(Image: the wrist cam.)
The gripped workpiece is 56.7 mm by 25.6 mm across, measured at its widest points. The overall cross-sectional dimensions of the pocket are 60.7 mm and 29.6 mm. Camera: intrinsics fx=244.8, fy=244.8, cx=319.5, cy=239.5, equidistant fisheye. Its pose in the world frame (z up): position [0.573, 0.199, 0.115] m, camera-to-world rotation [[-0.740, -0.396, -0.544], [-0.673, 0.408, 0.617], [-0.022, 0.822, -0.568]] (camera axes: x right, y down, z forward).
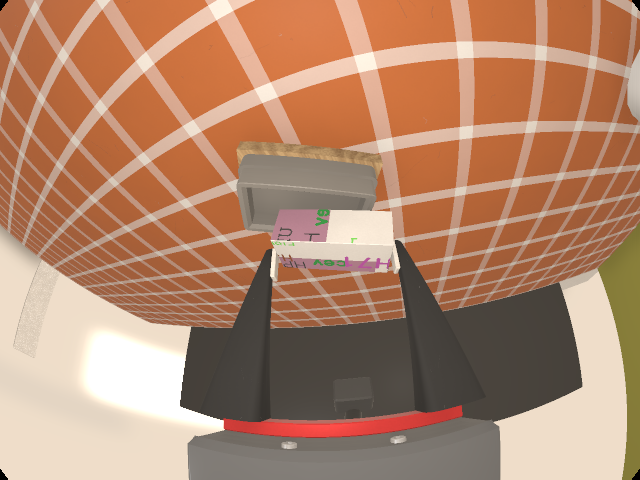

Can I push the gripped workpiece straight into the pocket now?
No. Tilt the gripped workpiece's tail end 6 degrees right, pivoting on its leading end. Twist it 14 degrees clockwise, as seen from its tail end. Shift the gripped workpiece 17.2 mm left and 3.4 mm toward the camera. Then guide it straight in.
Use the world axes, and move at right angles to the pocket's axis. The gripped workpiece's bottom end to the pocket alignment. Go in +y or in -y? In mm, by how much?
+y, 8.8 mm
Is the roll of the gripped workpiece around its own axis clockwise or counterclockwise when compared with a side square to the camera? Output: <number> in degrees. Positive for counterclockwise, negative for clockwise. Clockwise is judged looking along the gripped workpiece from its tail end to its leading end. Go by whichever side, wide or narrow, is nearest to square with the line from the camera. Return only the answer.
8
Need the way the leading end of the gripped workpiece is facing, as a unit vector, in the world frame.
[-0.08, -0.07, -0.99]
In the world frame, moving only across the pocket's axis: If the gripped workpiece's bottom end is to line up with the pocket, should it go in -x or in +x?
+x
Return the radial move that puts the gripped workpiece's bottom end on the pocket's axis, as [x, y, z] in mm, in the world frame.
[15.2, 8.8, 0.0]
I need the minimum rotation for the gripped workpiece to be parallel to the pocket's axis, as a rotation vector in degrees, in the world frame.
[4, -5, 0]
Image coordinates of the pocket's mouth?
(304,214)
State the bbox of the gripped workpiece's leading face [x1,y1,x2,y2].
[279, 208, 391, 241]
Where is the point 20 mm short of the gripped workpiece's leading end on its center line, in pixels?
(332,257)
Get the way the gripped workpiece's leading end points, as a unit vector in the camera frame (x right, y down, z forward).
[0.13, -0.81, 0.57]
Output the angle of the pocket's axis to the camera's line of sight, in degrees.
50 degrees
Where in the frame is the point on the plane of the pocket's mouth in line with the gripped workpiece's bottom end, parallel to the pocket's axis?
(336,219)
